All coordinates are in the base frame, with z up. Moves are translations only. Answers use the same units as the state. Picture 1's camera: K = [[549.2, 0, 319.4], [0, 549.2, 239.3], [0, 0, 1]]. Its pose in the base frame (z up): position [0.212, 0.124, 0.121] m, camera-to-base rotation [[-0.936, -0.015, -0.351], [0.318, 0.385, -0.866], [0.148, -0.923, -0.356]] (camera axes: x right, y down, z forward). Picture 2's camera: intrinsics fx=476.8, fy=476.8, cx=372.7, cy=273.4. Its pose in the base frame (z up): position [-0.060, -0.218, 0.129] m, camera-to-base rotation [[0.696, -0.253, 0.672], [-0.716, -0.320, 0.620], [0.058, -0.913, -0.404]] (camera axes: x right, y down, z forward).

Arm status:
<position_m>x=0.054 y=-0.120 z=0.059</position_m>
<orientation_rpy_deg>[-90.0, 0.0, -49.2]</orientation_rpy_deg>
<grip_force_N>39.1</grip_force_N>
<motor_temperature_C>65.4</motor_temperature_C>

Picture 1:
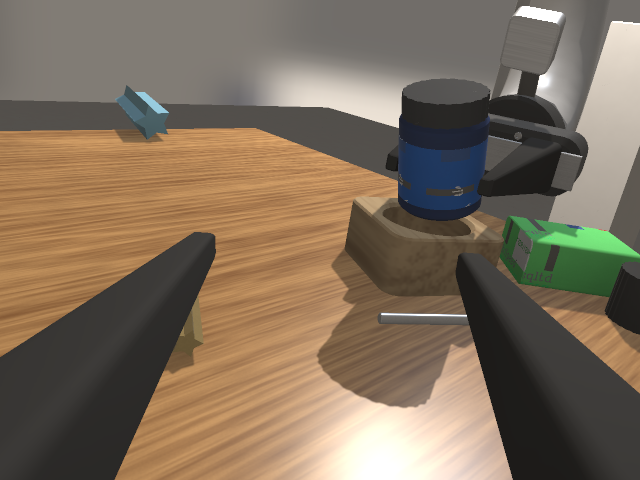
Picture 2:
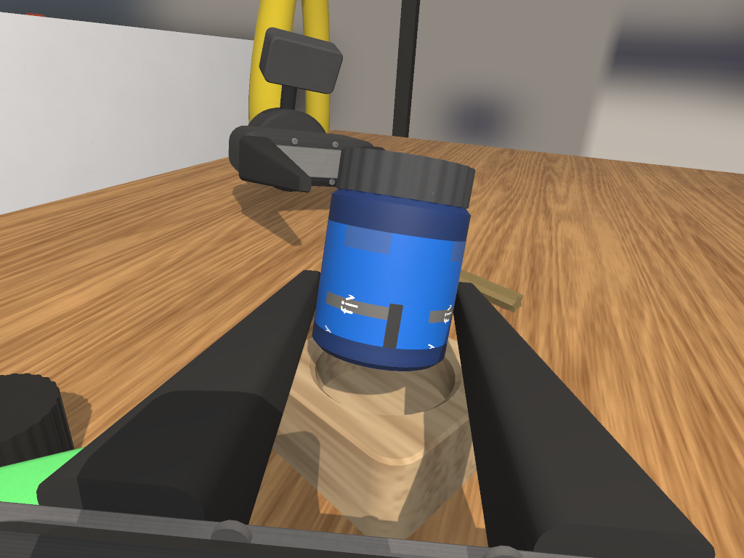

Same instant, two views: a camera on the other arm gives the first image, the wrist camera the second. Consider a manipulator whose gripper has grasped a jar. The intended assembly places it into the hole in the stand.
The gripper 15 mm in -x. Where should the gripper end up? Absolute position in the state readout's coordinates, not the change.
x=0.039 y=-0.120 z=0.059
